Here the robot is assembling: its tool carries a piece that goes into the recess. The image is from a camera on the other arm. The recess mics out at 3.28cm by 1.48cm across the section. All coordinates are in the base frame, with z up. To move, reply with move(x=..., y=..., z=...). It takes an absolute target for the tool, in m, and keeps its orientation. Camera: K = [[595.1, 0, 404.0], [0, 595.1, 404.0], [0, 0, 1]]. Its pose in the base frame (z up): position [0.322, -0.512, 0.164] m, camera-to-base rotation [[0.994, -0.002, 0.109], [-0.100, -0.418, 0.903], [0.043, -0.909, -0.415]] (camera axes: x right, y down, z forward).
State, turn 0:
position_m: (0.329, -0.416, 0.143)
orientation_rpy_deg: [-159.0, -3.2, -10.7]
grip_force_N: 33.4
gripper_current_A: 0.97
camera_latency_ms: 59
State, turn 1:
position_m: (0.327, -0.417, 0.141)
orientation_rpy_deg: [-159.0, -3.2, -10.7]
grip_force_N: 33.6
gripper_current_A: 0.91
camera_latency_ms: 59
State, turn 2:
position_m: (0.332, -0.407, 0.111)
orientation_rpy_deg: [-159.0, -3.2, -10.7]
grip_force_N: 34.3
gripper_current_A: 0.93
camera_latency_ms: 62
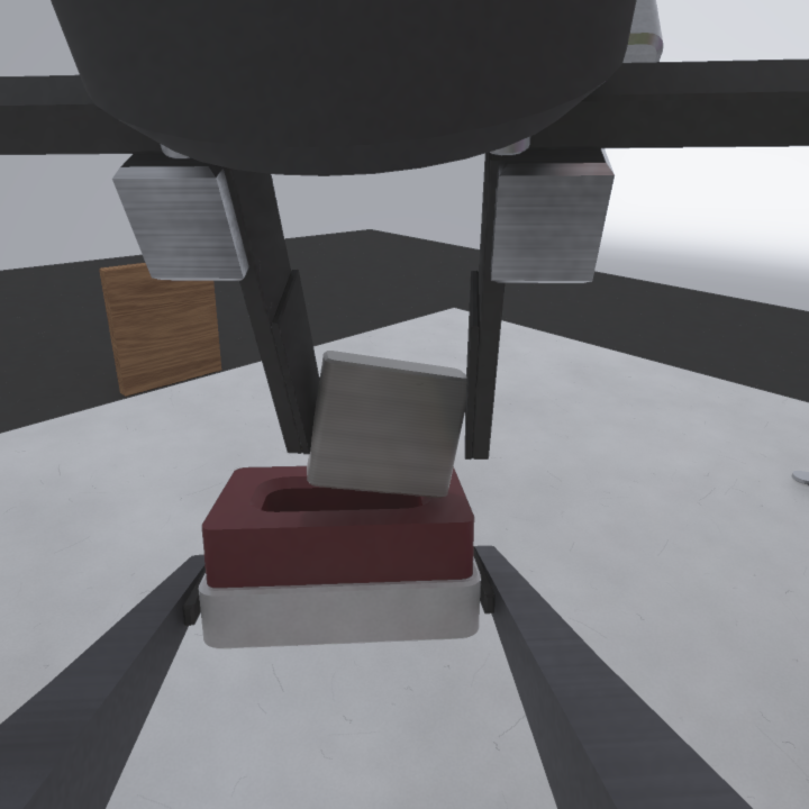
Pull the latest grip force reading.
34.3 N
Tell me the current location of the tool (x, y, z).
(0.332, -0.407, 0.111)
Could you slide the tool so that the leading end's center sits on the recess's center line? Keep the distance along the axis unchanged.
move(x=0.325, y=-0.402, z=0.110)
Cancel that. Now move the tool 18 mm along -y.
move(x=0.332, y=-0.425, z=0.111)
